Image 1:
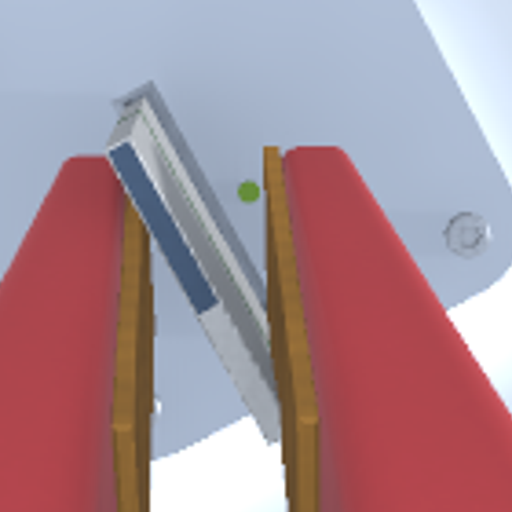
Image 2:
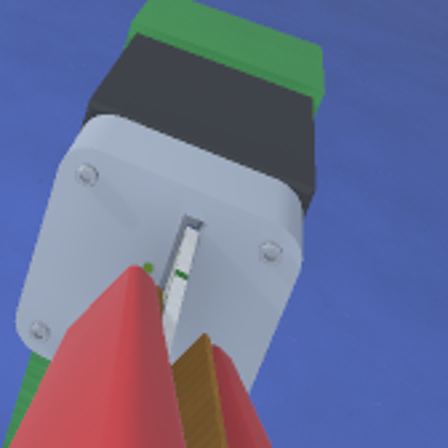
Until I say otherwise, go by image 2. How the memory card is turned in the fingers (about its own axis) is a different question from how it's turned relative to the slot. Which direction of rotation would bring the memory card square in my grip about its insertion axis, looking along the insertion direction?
Clockwise

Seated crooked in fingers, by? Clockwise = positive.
-26°
